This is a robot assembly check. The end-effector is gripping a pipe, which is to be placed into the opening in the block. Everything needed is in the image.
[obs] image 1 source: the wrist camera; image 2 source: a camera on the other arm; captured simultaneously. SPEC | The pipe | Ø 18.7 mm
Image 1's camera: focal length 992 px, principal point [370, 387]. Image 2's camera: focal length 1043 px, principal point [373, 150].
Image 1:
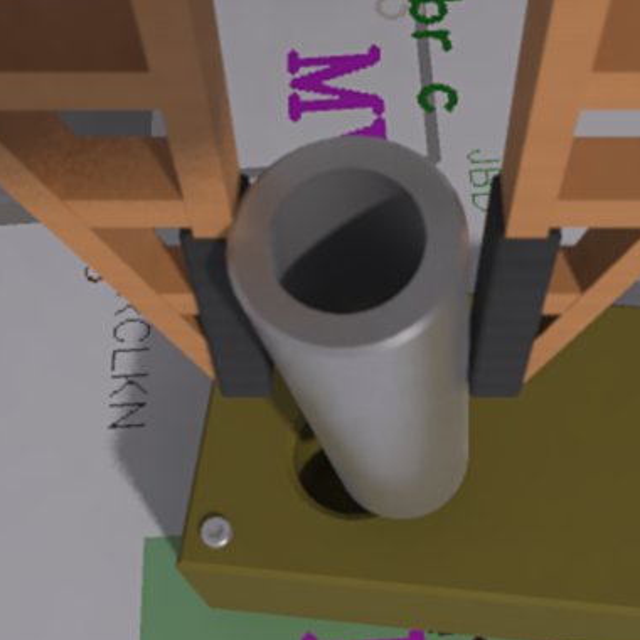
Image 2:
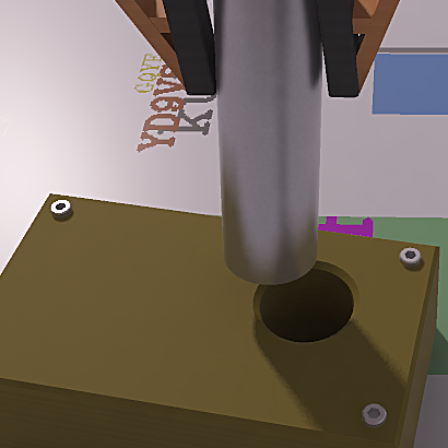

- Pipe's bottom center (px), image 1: [402, 453]
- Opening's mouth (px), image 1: [355, 451]
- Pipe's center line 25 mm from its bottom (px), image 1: [389, 403]
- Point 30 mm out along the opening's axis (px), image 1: [342, 365]
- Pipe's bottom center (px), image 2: [270, 252]
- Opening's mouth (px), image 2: [306, 300]
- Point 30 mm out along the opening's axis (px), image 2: [297, 194]
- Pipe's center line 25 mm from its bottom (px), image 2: [269, 150]
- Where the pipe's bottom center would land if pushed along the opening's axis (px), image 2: [274, 283]
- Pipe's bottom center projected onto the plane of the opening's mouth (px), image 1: [402, 475]
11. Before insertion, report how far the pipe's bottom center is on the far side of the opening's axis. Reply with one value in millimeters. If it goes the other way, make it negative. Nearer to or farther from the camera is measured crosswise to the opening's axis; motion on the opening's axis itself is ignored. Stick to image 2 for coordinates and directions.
5
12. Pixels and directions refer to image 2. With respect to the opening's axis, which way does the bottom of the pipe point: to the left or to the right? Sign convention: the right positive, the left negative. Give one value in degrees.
-5
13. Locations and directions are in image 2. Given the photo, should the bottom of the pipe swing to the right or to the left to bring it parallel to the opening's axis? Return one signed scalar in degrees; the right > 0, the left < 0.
5
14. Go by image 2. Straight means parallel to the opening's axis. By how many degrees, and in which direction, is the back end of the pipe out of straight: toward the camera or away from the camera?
6°, away from the camera
